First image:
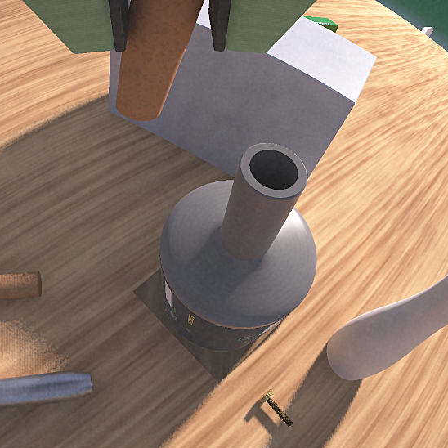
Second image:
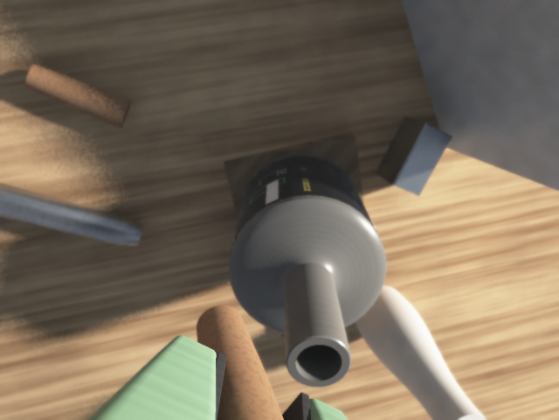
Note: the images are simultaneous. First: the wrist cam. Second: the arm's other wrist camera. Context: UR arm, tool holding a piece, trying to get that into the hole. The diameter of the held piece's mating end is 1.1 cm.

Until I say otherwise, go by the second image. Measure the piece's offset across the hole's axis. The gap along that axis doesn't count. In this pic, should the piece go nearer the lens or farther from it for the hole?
Farther
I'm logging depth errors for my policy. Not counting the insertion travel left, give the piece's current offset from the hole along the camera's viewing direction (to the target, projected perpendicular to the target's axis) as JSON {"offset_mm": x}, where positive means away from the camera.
{"offset_mm": -20}
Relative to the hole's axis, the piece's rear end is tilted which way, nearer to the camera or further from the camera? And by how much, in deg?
1° further
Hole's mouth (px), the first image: [274, 169]
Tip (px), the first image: [138, 106]
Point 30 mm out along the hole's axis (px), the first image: [315, 63]
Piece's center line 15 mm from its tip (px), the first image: [155, 42]
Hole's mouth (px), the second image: [318, 363]
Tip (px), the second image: [219, 324]
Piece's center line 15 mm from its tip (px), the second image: [233, 379]
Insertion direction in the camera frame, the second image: [0.00, -0.38, 0.93]
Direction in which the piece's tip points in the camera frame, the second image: [-0.28, -0.38, 0.88]
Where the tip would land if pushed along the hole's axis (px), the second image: [226, 290]
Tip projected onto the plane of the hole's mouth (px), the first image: [142, 145]
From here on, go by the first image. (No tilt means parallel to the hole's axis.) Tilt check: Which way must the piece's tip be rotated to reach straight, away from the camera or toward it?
The tip must be rotated 10° away from the camera.
